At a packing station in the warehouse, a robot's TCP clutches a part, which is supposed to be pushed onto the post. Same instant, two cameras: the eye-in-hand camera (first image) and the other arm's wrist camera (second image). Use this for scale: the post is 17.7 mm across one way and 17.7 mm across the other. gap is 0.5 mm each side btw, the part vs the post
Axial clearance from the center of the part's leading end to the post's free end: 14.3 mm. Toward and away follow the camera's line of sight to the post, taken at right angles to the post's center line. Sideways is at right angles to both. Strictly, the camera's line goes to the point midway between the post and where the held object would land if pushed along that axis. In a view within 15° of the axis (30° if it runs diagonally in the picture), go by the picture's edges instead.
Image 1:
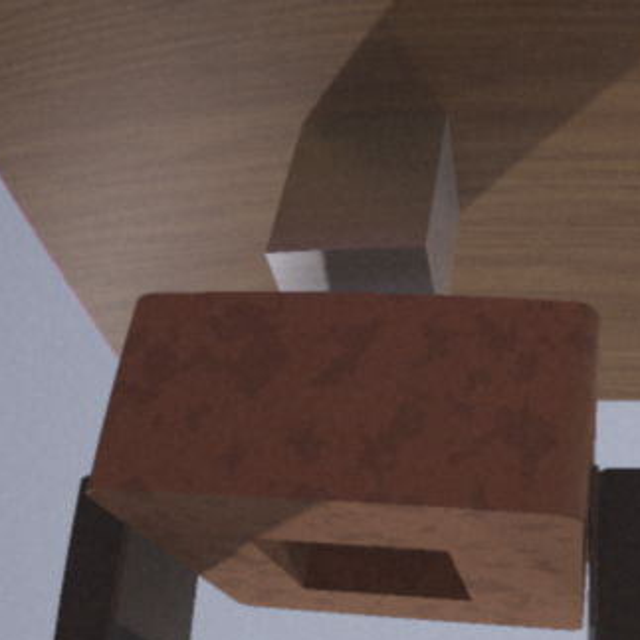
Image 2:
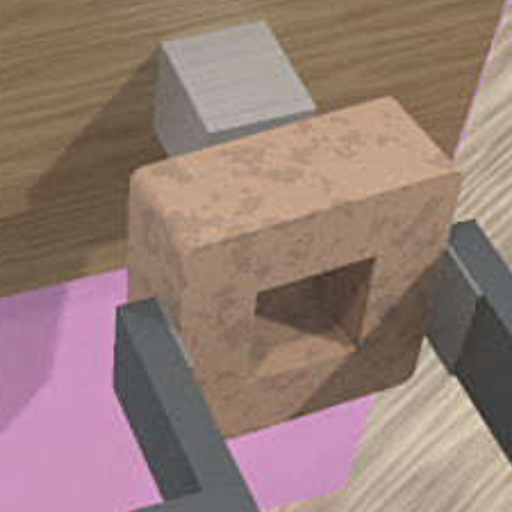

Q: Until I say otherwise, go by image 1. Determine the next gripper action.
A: Swing the part's back end 7.4° closer to the camera, pivoting on its leading end. Shift the part 5.4 mm left and 3.1 mm farther from the camera. Then slide it straight on.

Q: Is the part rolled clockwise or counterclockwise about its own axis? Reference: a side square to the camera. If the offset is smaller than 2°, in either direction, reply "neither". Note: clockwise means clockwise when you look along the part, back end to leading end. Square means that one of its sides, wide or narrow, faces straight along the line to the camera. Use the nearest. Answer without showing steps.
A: Counterclockwise
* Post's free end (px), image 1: (358, 299)
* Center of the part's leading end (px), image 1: (393, 397)
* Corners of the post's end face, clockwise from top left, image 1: (265, 253), (425, 246), (444, 343), (302, 346)
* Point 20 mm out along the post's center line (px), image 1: (334, 454)
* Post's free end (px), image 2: (255, 163)
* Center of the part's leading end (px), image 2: (252, 243)
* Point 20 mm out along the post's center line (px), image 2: (305, 254)
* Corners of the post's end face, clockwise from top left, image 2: (209, 133), (316, 108), (298, 191), (197, 215)
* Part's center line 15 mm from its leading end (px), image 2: (298, 306)
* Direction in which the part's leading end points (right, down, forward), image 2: [-0.34, -0.73, 0.60]
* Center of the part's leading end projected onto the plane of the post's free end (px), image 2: (218, 179)
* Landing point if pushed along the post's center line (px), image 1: (408, 289)
